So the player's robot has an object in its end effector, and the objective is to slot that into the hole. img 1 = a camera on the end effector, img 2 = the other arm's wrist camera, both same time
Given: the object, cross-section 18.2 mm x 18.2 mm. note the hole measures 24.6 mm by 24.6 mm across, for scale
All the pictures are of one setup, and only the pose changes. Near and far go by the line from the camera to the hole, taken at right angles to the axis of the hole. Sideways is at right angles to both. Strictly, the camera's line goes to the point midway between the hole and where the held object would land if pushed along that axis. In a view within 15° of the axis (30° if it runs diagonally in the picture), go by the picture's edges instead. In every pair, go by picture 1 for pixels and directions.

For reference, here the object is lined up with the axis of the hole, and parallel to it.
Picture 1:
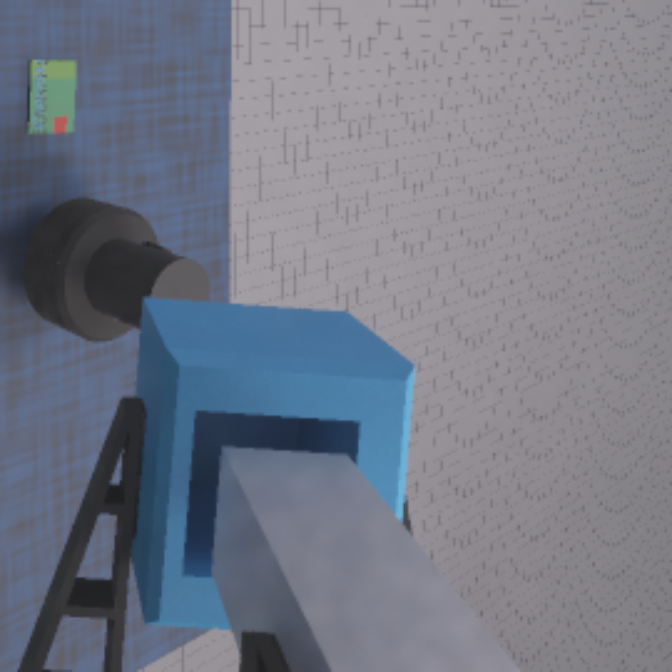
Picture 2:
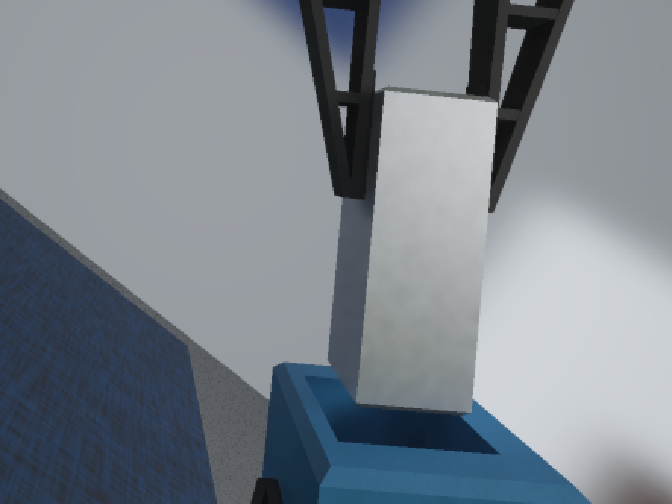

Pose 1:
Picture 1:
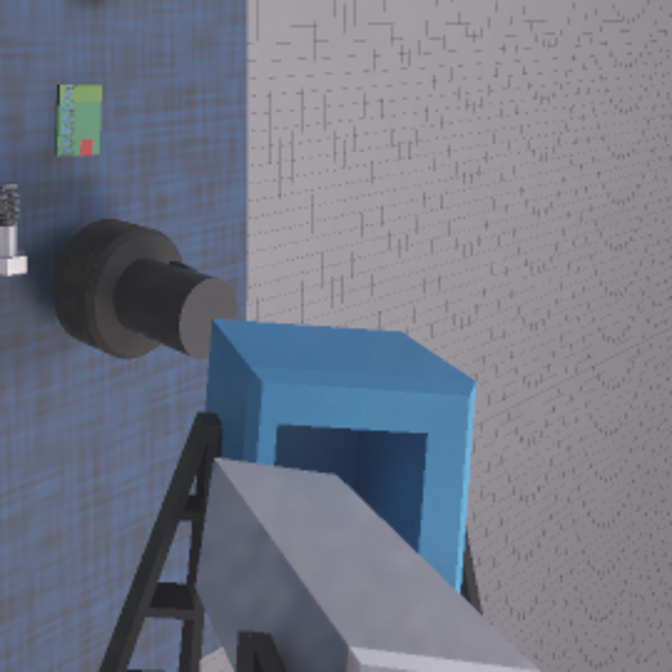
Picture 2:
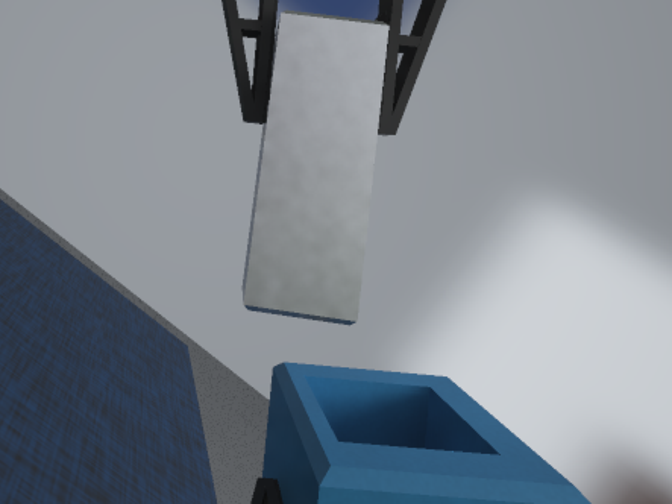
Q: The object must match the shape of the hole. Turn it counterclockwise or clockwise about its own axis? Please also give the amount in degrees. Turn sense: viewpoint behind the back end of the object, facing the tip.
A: counterclockwise, 5 deg
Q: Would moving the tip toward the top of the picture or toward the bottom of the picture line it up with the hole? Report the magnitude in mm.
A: down, 4.1 mm
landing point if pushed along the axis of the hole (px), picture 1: [239, 481]
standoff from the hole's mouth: 15.1 mm

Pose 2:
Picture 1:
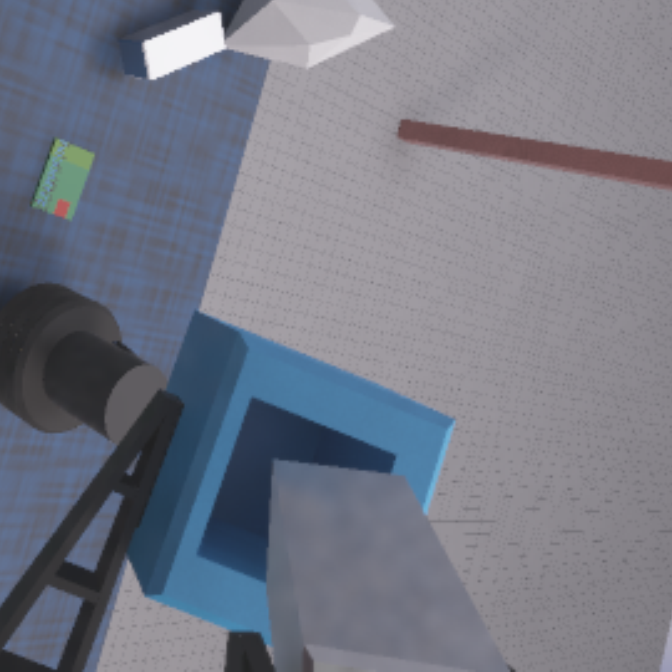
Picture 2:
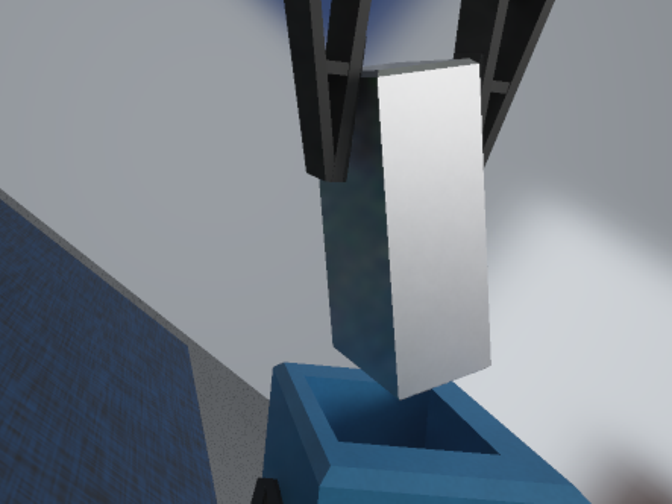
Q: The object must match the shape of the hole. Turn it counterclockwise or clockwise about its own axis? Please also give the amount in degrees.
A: clockwise, 18 deg
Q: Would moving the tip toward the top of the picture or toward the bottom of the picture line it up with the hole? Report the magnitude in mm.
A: up, 0.8 mm
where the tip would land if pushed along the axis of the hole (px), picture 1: [312, 509]
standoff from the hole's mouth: 8.6 mm
